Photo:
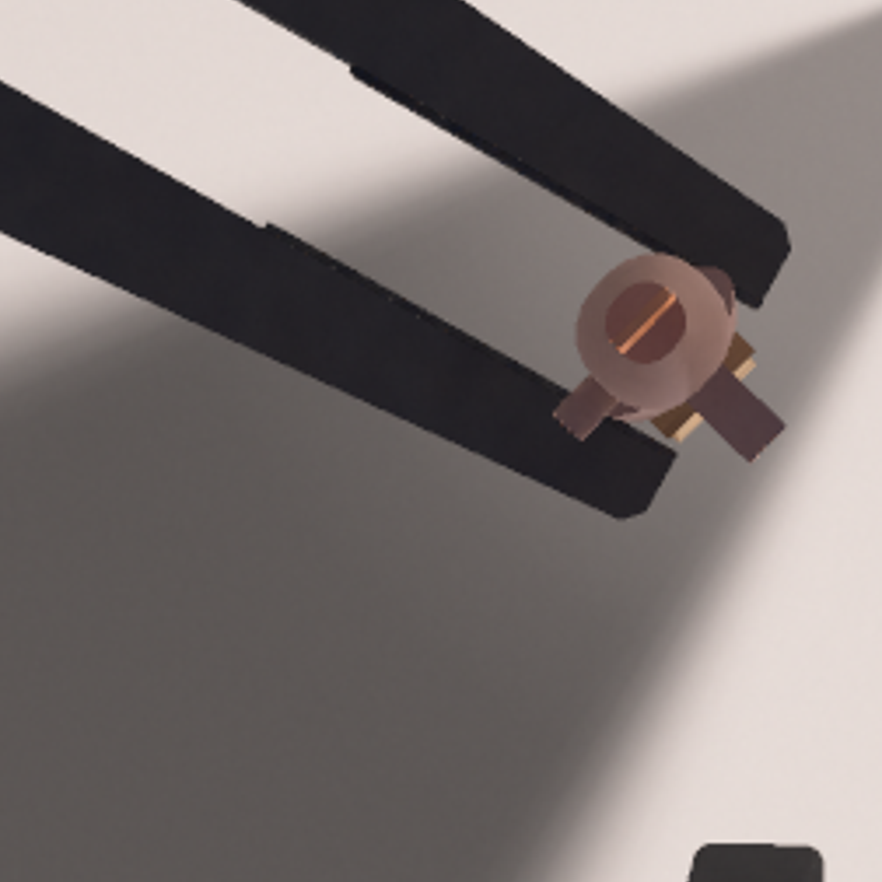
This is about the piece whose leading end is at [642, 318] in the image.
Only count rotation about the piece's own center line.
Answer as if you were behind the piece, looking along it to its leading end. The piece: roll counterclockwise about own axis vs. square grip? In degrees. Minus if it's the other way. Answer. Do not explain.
15

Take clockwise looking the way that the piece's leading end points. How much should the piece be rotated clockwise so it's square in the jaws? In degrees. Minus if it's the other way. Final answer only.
15

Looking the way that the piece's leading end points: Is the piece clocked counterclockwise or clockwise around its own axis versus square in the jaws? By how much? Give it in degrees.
15° counterclockwise
